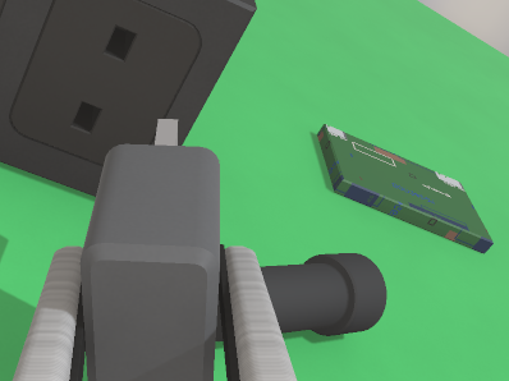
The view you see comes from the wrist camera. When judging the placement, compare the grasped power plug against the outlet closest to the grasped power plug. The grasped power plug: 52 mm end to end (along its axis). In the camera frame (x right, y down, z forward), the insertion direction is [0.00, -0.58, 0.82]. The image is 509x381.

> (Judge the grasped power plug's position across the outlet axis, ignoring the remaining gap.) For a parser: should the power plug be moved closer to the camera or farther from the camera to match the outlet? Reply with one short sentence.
It should be moved closer to the camera.
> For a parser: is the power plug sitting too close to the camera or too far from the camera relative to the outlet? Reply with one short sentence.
It is too far from the camera.
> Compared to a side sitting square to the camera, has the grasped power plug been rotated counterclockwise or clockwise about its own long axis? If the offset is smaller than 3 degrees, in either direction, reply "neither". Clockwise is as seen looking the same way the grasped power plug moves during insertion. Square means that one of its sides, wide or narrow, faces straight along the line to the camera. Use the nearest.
Counterclockwise
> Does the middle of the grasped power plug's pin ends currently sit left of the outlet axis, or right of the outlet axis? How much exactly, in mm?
Right, 15.8 mm
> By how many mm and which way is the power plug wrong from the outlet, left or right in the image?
15.8 mm right
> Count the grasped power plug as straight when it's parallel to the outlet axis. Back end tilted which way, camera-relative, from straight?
Toward the camera.
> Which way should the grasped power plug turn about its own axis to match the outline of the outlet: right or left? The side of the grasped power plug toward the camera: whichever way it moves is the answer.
Right
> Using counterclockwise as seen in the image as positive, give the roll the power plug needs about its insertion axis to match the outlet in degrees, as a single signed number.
-24
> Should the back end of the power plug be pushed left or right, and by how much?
Right, 4°
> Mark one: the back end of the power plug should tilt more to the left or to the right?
right
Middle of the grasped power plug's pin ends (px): (167, 178)
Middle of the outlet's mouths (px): (102, 82)
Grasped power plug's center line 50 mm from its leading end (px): (149, 339)
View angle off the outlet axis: 26 degrees
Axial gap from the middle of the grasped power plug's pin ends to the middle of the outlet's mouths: 36.8 mm
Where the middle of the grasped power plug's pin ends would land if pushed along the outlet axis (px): (165, 97)
